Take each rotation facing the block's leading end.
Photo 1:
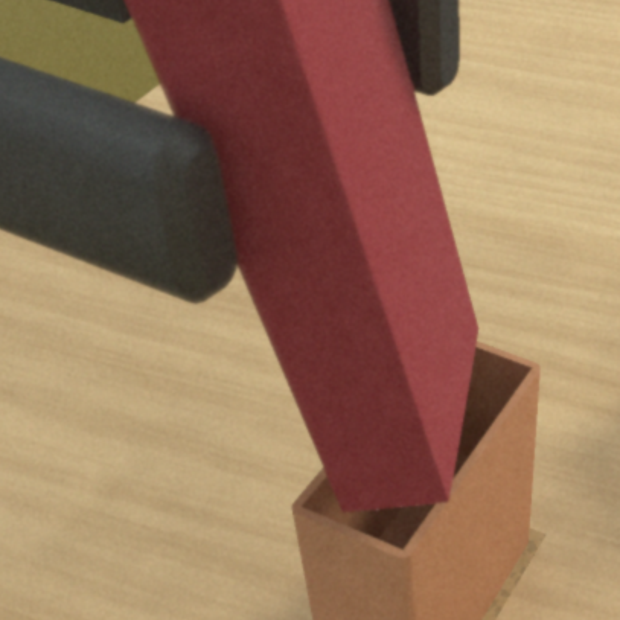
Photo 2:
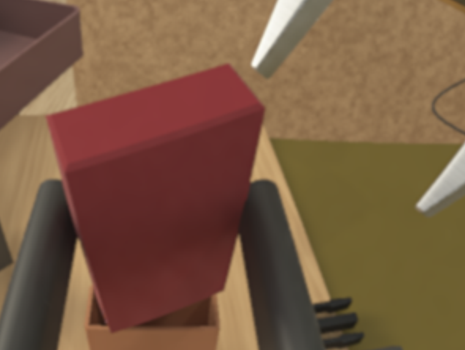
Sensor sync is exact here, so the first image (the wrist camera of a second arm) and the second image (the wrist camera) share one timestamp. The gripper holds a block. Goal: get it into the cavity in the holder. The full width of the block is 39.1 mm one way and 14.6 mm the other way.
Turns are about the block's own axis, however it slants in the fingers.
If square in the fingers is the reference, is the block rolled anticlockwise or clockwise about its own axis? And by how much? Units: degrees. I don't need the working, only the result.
23° clockwise
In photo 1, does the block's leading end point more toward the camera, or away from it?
away
